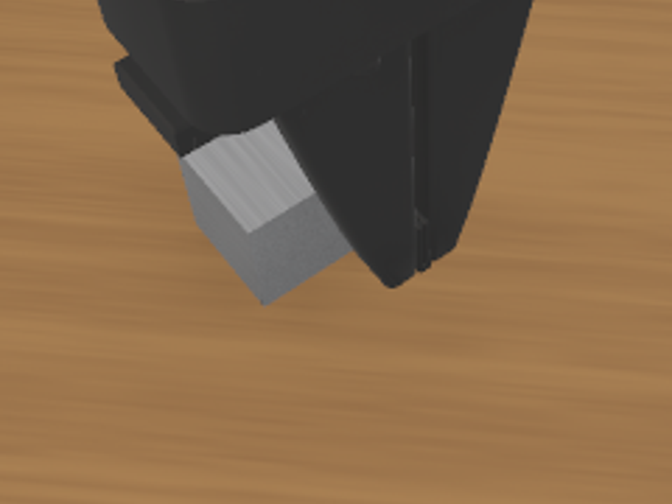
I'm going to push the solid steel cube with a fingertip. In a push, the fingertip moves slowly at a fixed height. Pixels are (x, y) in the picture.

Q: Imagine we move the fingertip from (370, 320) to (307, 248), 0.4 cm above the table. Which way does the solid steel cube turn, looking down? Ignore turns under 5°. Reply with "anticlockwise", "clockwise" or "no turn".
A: no turn
